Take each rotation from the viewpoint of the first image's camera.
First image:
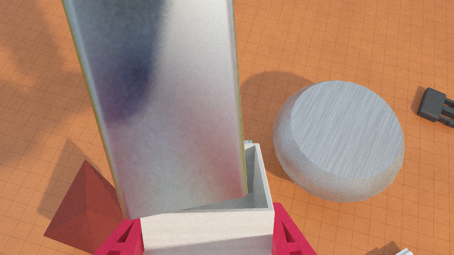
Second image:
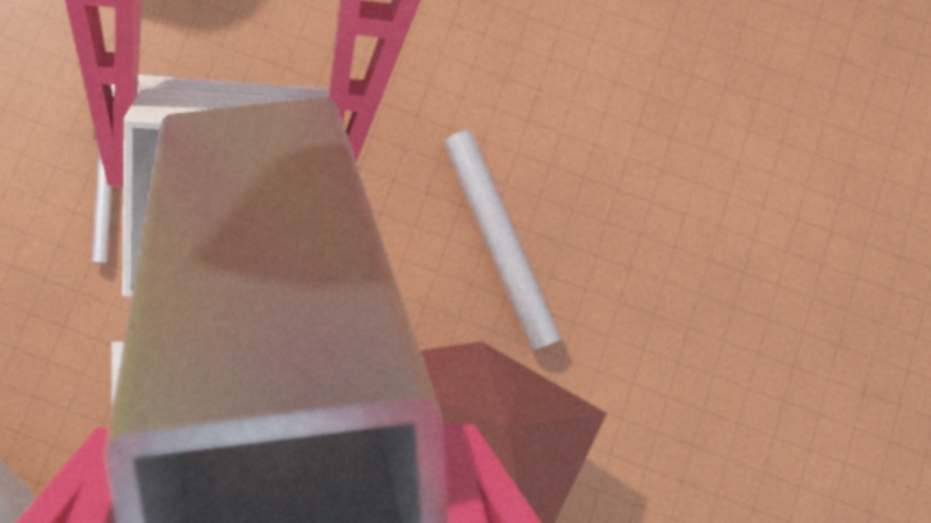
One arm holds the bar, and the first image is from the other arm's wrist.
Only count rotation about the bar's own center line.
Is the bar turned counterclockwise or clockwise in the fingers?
counterclockwise
